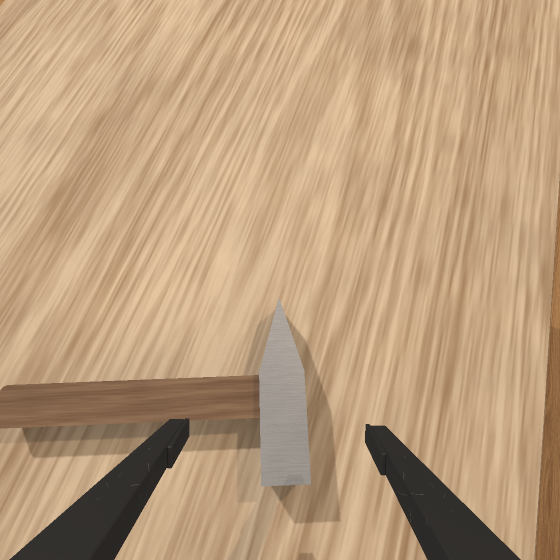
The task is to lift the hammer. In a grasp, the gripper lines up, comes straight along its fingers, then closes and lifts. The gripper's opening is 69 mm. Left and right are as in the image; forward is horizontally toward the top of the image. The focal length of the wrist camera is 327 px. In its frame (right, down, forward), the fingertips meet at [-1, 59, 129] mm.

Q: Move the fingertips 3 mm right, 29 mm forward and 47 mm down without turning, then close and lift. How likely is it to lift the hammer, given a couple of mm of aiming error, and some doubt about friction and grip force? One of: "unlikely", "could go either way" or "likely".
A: could go either way
